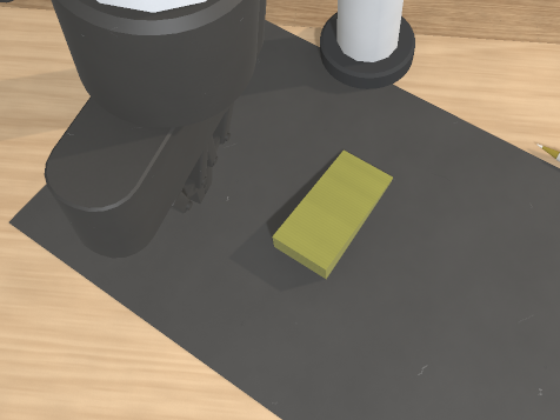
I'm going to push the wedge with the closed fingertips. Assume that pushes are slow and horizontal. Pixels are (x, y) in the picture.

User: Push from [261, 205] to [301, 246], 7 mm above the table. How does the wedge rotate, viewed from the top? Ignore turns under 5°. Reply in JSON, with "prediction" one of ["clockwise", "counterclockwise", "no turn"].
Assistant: {"prediction": "counterclockwise"}
